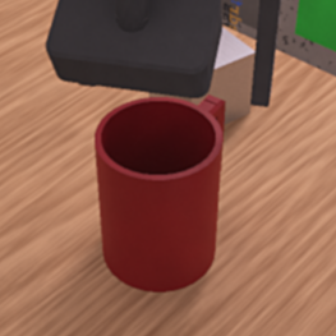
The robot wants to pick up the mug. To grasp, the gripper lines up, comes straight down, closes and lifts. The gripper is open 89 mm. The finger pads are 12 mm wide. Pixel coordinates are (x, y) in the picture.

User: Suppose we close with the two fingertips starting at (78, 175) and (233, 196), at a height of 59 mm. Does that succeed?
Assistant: Yes.
